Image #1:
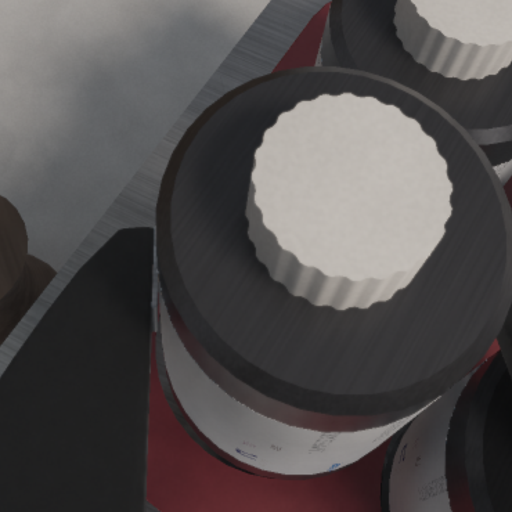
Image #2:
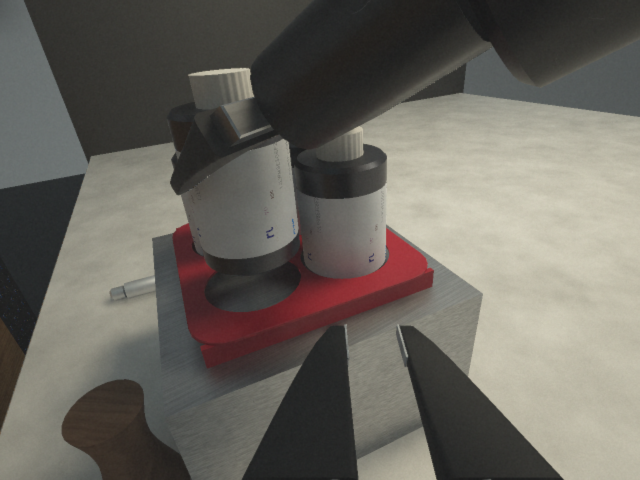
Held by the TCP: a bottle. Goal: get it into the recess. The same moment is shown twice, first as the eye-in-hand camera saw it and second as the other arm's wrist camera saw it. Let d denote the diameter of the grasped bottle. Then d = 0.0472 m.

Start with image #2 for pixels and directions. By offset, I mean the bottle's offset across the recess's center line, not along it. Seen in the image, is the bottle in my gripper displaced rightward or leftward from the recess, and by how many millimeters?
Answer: Rightward, 3.1 mm
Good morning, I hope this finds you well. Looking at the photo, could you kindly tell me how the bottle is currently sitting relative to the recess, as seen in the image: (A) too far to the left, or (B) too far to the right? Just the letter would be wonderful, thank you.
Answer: B
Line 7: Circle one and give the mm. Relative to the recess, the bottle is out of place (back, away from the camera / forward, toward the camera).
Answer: Forward, toward the camera, 3.3 mm
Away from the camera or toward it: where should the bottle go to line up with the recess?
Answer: Away from it
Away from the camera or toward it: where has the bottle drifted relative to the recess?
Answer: Toward it
